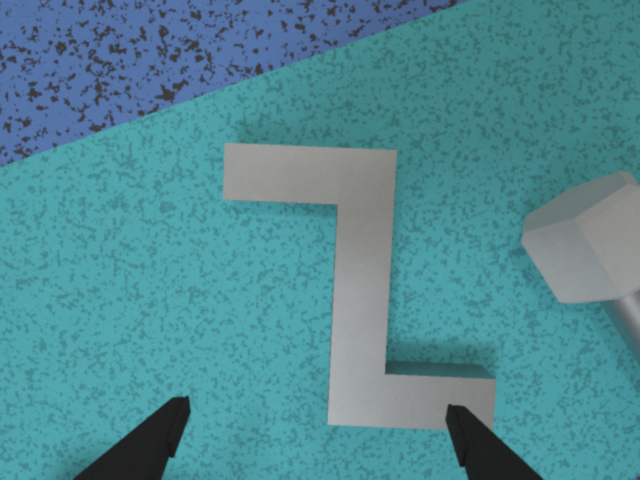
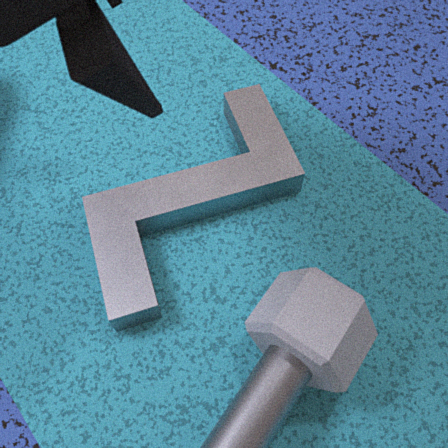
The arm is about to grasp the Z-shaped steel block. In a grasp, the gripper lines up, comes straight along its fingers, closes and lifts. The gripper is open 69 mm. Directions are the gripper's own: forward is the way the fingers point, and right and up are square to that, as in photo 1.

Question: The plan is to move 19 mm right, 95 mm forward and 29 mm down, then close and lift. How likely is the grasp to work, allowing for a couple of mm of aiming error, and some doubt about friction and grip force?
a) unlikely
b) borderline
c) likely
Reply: c
